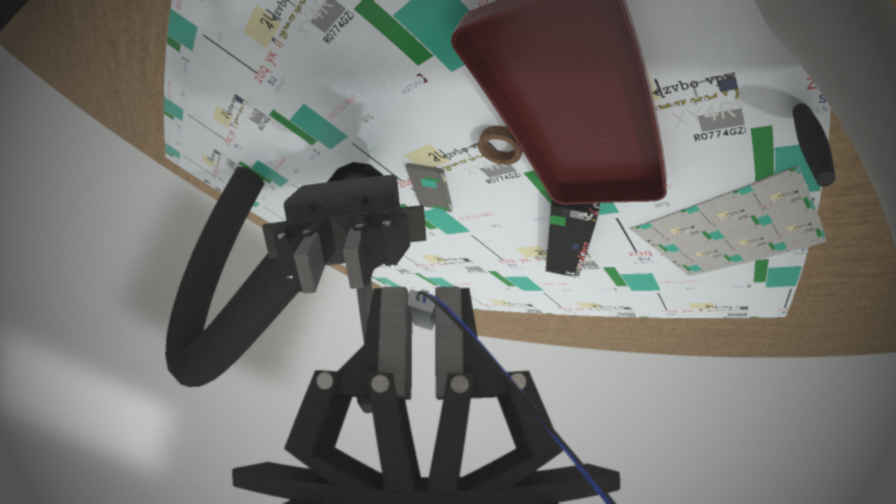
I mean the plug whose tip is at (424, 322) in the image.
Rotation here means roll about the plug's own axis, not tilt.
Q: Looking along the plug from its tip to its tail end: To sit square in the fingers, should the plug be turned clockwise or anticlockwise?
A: clockwise
